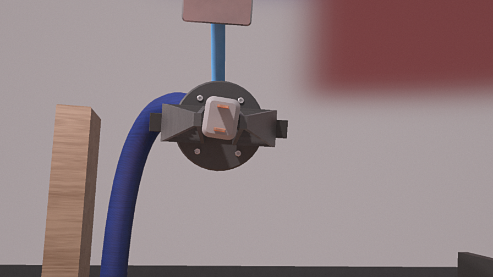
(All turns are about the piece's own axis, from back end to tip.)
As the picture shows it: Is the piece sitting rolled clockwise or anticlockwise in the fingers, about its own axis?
Clockwise
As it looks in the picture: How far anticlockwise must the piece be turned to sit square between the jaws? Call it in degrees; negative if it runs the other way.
6
